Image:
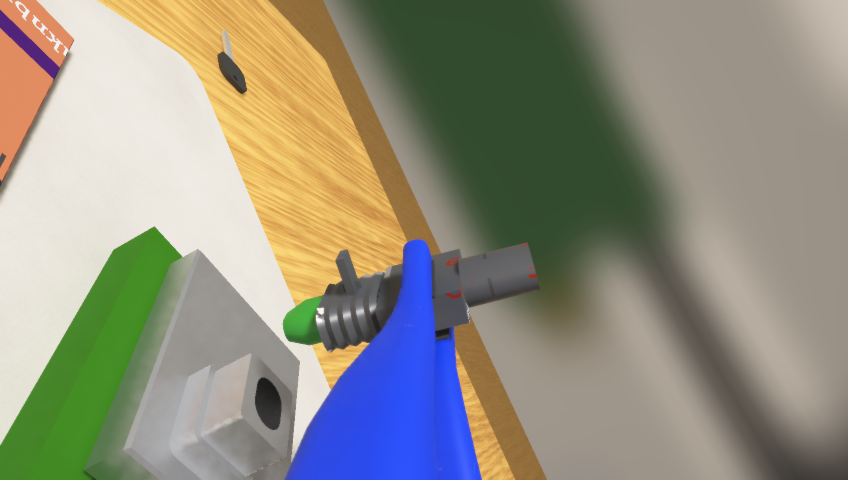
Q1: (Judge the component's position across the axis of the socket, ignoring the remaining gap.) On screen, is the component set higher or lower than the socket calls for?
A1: higher
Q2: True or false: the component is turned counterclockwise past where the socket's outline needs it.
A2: False
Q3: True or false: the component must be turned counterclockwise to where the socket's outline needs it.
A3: True
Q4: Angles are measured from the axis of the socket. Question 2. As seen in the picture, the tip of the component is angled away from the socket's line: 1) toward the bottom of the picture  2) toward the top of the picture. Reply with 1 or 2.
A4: 2
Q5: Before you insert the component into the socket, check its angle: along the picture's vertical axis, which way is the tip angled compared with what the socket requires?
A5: Up
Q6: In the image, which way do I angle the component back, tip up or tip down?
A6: Tip down
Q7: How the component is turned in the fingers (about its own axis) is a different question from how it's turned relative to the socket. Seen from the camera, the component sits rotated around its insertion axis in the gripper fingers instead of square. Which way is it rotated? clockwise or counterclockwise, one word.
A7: clockwise
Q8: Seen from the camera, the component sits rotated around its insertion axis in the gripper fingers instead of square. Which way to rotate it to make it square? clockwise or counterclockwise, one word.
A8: counterclockwise
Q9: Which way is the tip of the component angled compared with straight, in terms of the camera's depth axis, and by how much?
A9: Toward the camera, 3°
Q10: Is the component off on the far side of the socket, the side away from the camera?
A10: No
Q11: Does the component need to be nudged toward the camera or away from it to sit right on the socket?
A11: Away from it
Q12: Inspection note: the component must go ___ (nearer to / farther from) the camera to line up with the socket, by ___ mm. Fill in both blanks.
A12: Farther from, 6 mm
